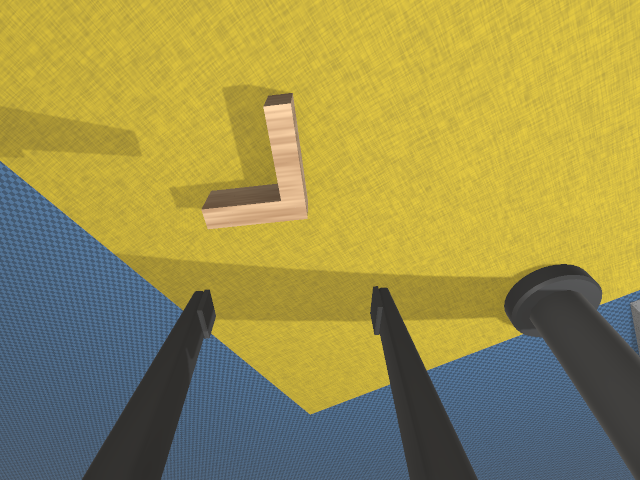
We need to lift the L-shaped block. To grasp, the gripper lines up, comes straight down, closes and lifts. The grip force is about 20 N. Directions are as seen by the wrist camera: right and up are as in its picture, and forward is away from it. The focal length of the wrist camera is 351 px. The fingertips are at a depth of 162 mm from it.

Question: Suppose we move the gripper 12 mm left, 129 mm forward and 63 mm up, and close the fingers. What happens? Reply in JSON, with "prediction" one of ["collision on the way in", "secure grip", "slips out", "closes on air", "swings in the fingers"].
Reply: {"prediction": "collision on the way in"}
